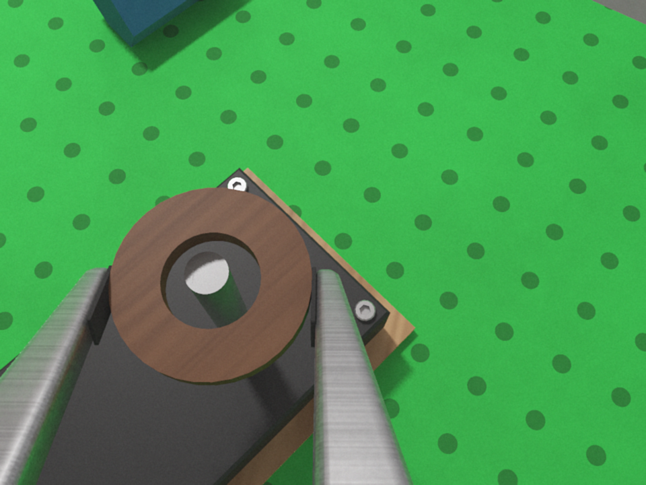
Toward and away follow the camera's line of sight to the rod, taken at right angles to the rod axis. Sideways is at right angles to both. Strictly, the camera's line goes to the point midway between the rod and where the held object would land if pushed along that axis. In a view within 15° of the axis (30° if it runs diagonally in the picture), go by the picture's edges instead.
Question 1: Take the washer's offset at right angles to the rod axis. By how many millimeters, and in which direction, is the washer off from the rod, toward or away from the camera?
3.9 mm toward the camera

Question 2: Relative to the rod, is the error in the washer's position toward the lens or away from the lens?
Toward the lens

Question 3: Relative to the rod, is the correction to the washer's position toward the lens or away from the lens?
Away from the lens
